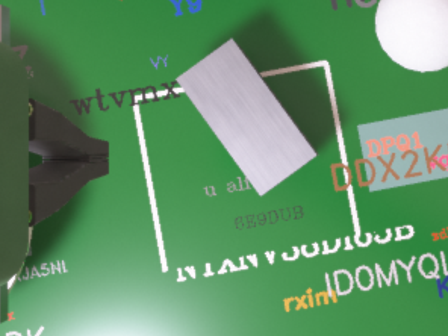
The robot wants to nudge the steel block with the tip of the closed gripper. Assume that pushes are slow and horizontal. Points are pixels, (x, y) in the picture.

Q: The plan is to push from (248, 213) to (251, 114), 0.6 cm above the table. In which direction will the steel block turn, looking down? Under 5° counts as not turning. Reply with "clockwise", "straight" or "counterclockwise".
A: counterclockwise
